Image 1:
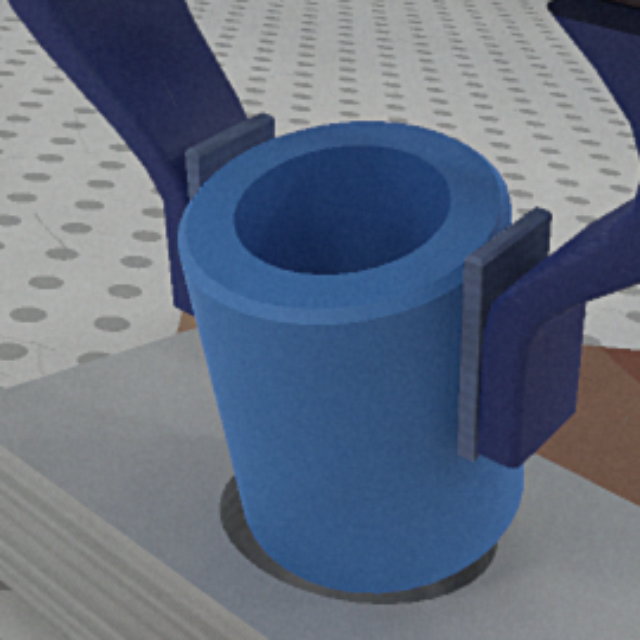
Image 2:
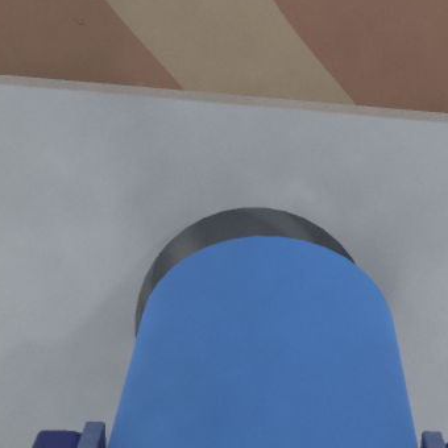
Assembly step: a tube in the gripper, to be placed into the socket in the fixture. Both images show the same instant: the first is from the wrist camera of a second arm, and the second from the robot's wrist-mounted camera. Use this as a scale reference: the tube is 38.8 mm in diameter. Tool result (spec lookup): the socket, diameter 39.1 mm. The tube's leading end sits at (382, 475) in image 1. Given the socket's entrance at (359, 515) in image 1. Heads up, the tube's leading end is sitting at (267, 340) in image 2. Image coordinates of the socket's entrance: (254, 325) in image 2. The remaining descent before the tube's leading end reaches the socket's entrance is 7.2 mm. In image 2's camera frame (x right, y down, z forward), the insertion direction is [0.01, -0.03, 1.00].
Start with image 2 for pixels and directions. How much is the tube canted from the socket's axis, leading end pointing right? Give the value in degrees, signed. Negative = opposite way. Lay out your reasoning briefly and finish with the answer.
Leading end at (267, 340)
10 mm back along its center line: (265, 394)
If it were straight, that would be at (266, 371)
The difference has a component of 0.1 px left
At about 7.19 px/mm, that's 0.1 / 7.19 = 0.0 mm
Its rear end leans asin(0.0 / 10) = 0° that way
Final answer: 0

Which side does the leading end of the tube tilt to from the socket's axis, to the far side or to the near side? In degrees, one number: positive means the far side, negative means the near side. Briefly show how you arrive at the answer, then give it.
If it were straight, the tube would be seen about 23° from end-on
It's seen about 45° from end-on
Its rear end leans 45 - 23 = 22° to the far side, so its leading end points to the near side
Final answer: -22

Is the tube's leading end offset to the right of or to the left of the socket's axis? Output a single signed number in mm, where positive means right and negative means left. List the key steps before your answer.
Leading end at (267, 340), socket at (254, 325)
Gap along the axis ≈ 7.2 mm
Pushed straight in, it lands at (267, 321)
Its miss has a component of 13.6 px right
Scale that way ≈ 6.11 px/mm
Offset = 13.6 / 6.11 = 2.2 mm
Final answer: 2.2

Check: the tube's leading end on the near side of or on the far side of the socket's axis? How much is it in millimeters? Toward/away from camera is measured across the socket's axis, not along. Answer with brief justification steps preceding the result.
Image 2: leading end at (267, 340), socket at (254, 325)
Image 1: leading end at (382, 475), socket at (359, 515)
Let g be the gap along the axis, d the offset away from image 2's camera, and s the offset to the right in image 2
s ≈ 2.2 mm
In image 2 it looks 1.9 mm out along the axis: 0.38 g + 0.93 d - 0.02 s = 1.9
In image 1 it looks 5.8 mm out along the axis: 0.84 g - 0.45 d - 0.31 s = 5.8
Solving: g = 7.2 mm, d = -0.9 mm
Final answer: 0.9 mm to the near side
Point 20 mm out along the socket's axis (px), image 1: (378, 388)
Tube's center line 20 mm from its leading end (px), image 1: (366, 369)
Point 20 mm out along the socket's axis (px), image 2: (249, 385)
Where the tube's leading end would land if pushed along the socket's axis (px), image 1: (375, 520)

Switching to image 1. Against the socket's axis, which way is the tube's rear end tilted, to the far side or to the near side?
Near side

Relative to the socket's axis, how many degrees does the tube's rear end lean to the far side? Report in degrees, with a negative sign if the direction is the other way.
-18
